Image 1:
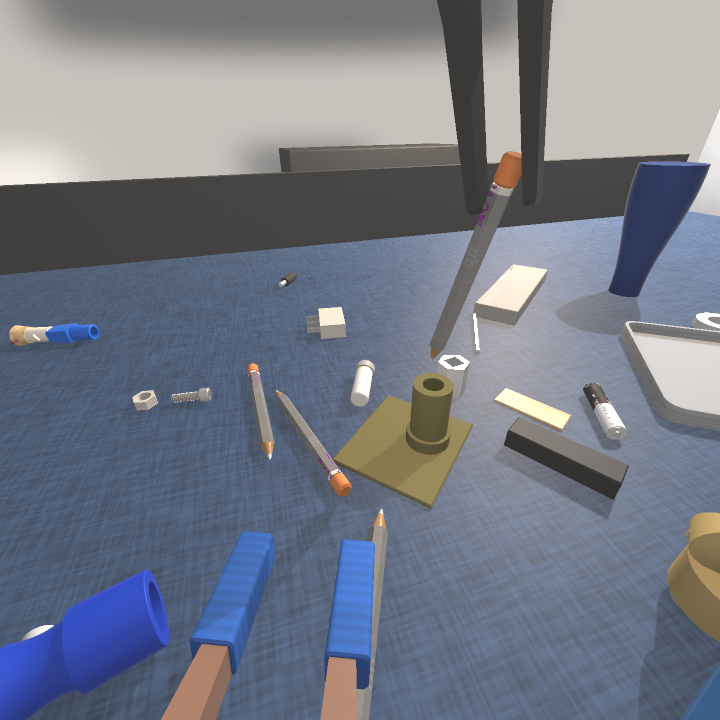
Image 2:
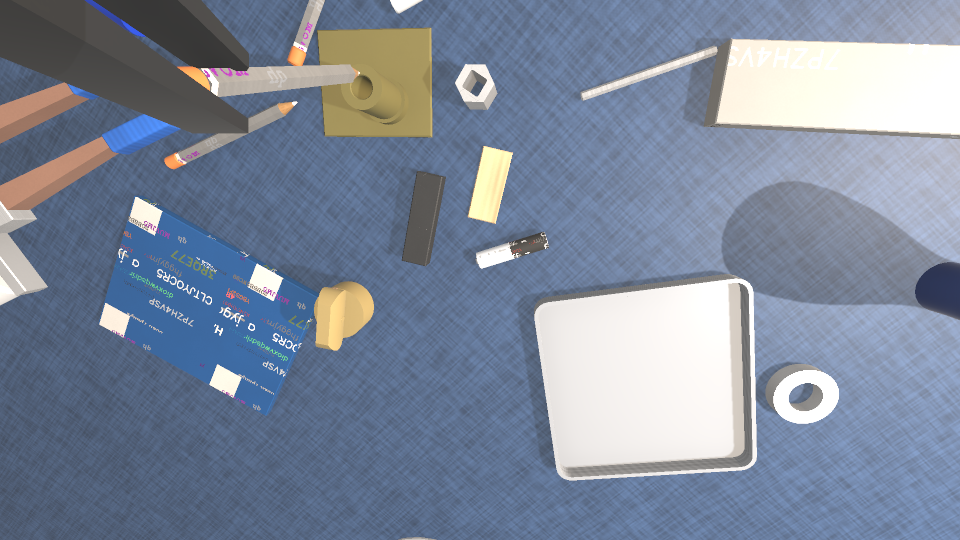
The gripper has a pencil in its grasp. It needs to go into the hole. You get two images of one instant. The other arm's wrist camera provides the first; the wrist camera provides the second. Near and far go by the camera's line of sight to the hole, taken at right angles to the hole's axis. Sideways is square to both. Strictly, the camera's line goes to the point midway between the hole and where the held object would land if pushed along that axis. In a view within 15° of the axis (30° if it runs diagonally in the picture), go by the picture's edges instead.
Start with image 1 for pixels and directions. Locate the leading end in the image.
(431,360)
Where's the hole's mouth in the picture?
(433,384)
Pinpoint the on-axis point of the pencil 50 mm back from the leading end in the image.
(464,278)
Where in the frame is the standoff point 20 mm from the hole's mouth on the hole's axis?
(436,351)
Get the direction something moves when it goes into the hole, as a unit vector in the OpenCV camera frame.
[0.02, 0.85, 0.53]
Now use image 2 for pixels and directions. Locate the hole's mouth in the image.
(361,87)
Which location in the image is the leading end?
(359,72)
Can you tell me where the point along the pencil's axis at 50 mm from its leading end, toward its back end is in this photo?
(290,77)
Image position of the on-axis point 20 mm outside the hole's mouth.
(343,76)
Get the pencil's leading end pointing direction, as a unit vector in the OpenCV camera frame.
[0.22, -0.47, 0.86]
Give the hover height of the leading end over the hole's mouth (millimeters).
11.4 mm
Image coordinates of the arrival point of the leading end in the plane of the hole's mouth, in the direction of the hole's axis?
(368,79)
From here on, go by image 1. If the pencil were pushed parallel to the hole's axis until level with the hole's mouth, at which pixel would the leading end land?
(429,378)
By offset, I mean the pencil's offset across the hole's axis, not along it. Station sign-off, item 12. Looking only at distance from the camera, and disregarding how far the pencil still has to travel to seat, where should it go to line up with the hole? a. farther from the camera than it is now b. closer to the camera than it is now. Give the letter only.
b
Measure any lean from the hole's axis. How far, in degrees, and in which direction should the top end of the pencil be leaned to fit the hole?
12° to the left
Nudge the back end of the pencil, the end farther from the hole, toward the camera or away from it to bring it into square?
Away from it
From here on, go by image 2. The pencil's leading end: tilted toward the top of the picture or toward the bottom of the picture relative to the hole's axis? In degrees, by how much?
up, 16°
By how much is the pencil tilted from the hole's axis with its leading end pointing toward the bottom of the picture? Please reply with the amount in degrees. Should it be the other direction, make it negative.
-16
